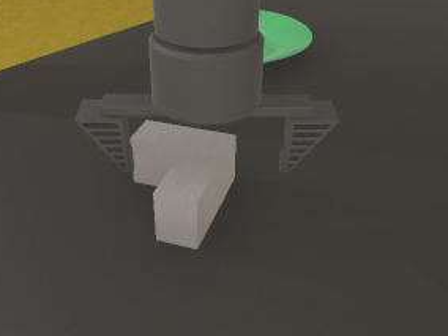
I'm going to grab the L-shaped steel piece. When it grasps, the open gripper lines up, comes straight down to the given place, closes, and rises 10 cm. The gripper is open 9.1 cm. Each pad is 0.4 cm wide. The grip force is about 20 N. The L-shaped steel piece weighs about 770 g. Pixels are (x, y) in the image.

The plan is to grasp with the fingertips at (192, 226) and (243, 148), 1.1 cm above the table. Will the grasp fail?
Yes
